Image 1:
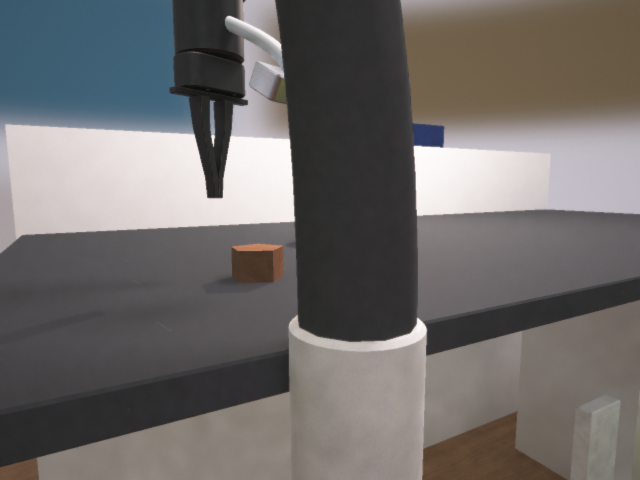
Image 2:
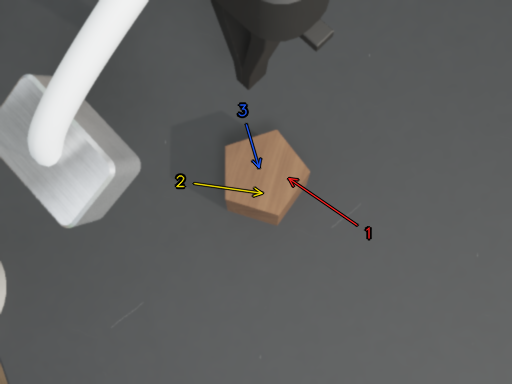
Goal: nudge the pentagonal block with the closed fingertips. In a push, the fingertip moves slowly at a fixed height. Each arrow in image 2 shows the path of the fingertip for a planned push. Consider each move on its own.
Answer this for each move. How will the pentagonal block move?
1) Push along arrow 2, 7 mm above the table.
It slides, and turns counterclockwise by about 30° (seen from above).
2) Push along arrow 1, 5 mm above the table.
It slides, and turns counterclockwise by about 15° (seen from above).
